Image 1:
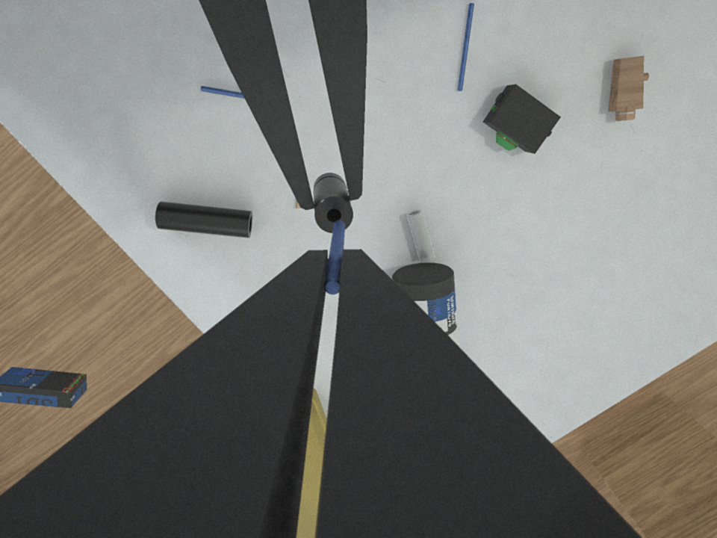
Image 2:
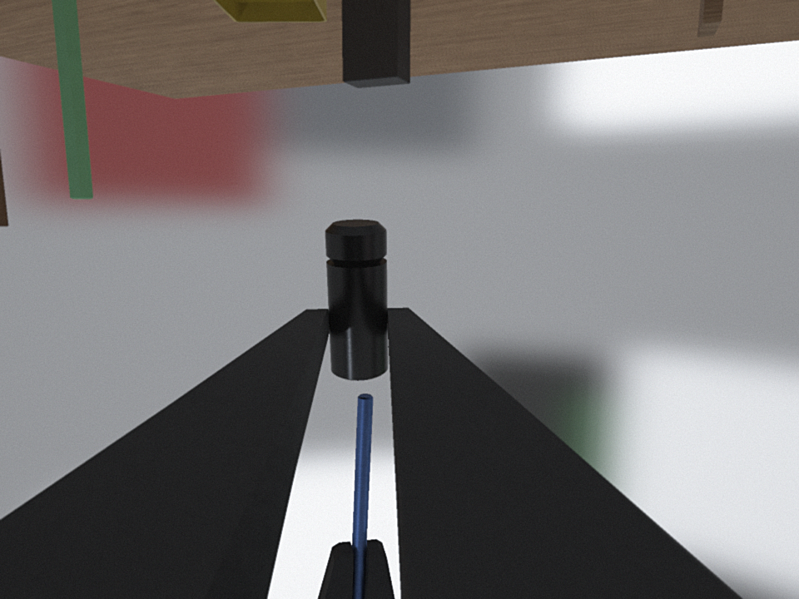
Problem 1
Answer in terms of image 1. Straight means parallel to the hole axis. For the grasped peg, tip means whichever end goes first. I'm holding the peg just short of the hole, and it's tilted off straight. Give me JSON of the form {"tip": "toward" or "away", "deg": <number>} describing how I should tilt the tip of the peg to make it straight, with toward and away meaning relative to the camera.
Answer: {"tip": "toward", "deg": 8}

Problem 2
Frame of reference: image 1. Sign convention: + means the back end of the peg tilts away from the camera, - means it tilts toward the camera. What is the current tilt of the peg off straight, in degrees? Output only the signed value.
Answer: -8

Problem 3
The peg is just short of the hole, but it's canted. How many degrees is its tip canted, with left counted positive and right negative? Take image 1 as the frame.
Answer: -4°

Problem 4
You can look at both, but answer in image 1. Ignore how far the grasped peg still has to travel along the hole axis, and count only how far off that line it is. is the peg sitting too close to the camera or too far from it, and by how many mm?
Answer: too far from the camera, 1.3 mm

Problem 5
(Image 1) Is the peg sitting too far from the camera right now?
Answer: Yes

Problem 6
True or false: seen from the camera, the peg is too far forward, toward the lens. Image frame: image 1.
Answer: False

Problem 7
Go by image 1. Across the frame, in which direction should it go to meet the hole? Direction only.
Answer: left

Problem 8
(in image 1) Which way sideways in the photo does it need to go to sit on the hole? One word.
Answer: left
